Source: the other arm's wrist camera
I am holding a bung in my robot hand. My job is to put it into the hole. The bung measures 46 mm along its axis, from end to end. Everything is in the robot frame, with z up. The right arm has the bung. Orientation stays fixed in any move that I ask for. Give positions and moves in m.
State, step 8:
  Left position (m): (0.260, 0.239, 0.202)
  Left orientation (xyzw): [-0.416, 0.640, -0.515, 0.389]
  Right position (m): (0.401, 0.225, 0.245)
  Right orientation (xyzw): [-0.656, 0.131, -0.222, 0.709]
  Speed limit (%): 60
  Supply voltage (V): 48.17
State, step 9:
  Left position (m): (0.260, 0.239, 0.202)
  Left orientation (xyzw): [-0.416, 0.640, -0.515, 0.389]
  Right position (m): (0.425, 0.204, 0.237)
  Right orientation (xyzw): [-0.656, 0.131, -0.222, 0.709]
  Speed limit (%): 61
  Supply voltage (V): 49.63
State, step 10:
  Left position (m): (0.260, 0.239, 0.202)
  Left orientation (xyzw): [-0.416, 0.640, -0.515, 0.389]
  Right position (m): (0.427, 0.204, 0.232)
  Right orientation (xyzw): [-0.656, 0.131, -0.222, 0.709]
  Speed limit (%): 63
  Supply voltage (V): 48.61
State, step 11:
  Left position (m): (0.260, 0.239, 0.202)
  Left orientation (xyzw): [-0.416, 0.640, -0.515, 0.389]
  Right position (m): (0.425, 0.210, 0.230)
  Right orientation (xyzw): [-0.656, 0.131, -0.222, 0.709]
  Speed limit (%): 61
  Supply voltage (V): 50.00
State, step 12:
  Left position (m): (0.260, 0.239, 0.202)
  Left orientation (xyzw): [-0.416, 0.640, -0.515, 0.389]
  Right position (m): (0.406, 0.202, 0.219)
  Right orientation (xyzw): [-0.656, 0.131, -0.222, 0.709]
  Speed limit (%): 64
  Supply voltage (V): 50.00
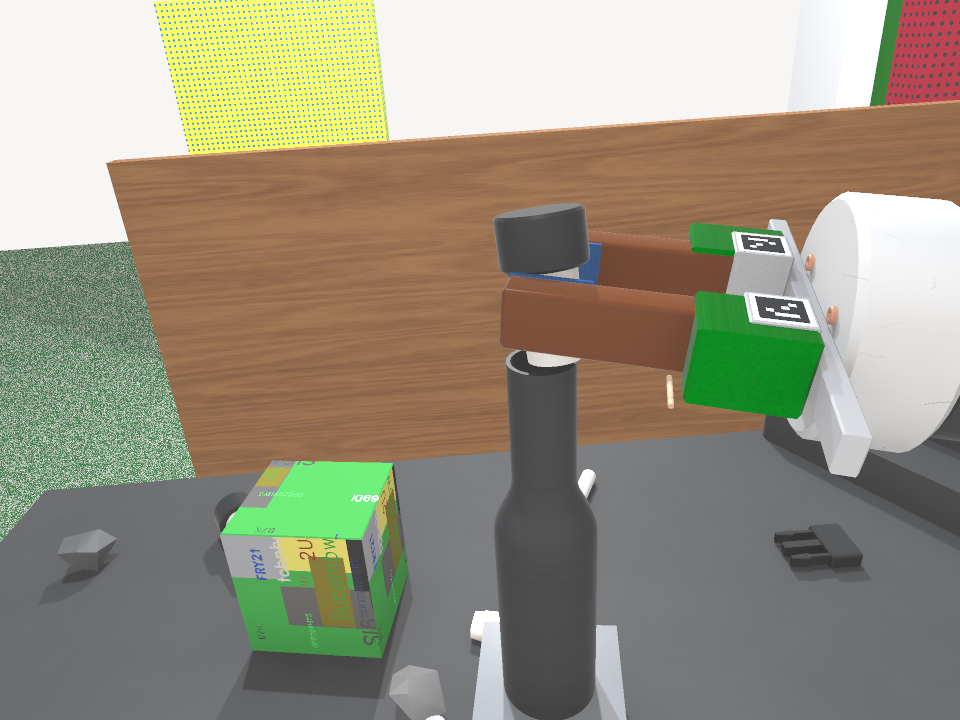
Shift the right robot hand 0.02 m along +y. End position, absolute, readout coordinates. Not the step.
(0.406, 0.222, 0.219)
